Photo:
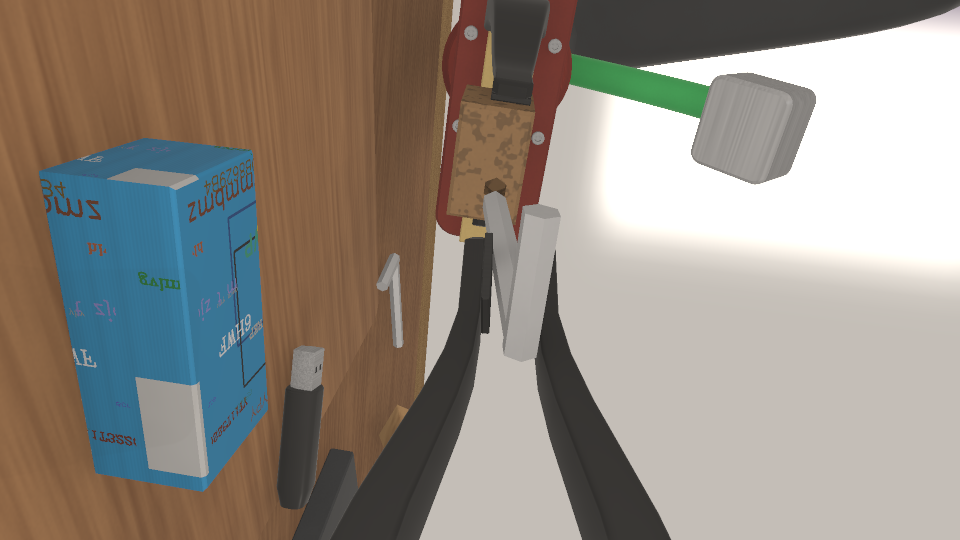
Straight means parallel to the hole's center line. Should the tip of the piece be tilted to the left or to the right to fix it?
The tip should be tilted to the right.

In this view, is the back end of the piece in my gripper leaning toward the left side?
No

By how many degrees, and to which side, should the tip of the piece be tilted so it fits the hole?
6° to the right
